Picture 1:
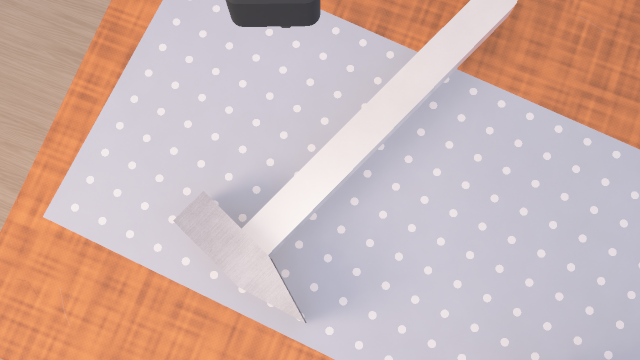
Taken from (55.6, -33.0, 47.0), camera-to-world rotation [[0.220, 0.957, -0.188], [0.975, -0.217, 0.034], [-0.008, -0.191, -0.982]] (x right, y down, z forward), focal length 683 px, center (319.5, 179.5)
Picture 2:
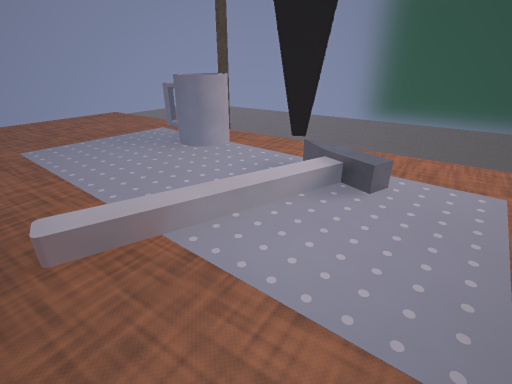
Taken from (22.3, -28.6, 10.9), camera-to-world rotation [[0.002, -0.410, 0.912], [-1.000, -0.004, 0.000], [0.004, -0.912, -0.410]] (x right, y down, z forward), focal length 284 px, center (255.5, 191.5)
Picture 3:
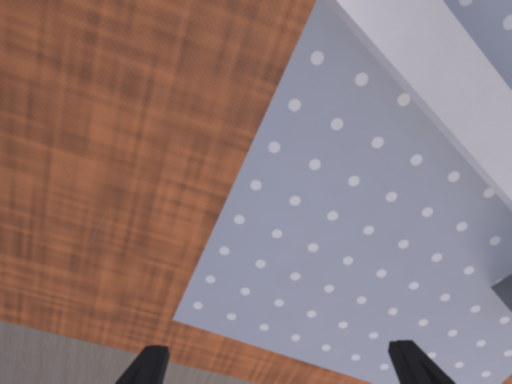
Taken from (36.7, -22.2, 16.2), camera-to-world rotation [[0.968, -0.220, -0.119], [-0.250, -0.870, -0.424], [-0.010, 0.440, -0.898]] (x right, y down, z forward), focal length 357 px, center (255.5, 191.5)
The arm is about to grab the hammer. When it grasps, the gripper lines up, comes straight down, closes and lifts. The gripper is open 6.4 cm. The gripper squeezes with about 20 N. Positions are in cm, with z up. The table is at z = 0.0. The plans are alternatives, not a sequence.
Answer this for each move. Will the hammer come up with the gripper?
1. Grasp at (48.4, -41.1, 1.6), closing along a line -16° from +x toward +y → No.
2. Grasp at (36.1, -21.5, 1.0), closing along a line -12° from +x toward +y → No.
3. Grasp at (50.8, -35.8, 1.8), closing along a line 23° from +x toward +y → Yes.
